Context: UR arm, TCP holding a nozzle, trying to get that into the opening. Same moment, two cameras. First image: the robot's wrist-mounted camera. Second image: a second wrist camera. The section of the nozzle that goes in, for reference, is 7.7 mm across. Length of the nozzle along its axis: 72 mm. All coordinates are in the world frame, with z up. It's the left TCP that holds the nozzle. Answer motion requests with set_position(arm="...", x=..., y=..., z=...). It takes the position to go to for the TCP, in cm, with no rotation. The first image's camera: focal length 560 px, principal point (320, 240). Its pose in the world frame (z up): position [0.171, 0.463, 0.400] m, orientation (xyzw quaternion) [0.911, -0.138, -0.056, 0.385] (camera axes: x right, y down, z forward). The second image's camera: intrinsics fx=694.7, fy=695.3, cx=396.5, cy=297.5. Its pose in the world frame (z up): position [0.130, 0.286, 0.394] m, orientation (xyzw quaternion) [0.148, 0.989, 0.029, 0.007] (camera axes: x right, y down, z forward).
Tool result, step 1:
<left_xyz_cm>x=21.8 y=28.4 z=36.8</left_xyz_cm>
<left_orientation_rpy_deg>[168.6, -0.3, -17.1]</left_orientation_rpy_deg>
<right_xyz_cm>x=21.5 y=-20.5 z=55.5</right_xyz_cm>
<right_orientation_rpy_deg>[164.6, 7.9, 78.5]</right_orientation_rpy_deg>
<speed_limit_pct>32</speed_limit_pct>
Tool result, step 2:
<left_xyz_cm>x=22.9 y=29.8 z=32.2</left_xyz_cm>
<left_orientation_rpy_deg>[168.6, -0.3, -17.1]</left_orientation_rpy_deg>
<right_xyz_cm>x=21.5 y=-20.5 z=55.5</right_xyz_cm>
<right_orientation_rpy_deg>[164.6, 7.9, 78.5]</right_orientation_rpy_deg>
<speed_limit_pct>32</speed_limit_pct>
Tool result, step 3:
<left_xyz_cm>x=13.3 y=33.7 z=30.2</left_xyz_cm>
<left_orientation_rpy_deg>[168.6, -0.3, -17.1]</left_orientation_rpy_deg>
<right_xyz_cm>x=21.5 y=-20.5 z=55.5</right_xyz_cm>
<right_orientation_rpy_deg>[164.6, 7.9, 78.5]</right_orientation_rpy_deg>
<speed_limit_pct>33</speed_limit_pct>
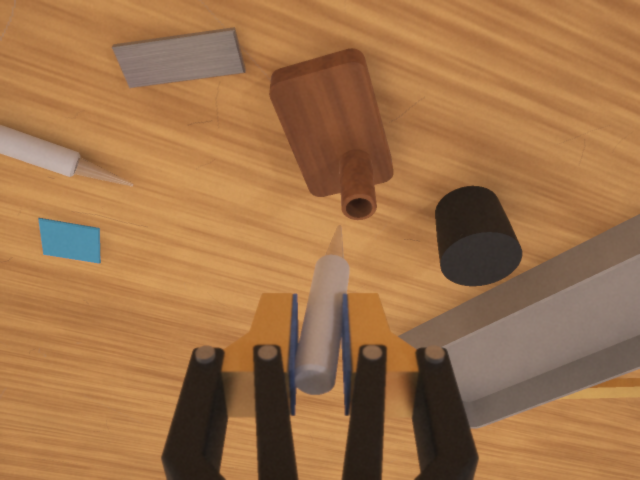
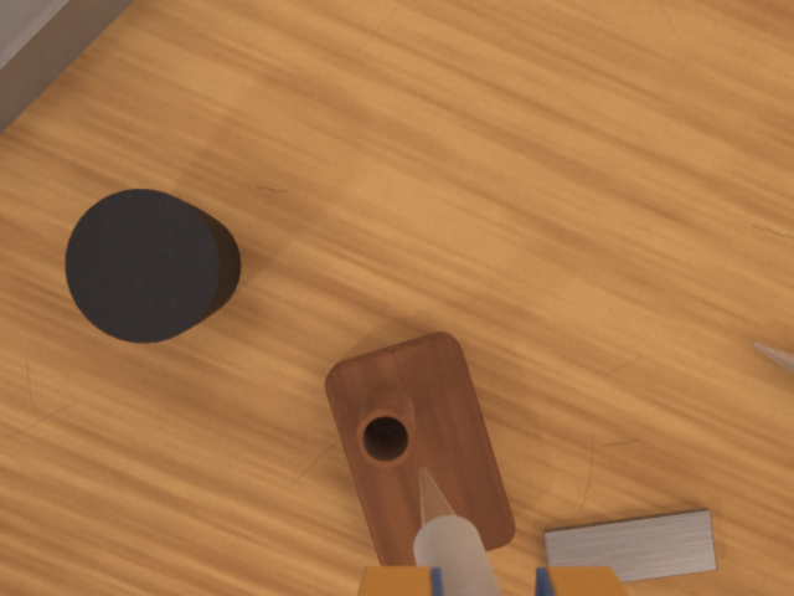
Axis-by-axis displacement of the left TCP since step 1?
x=-8.5 y=5.3 z=-6.6
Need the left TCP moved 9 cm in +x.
set_position(arm="left", x=22.3, y=33.7, z=30.2)
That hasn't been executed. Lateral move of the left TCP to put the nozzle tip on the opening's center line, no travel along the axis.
set_position(arm="left", x=14.0, y=33.2, z=30.2)
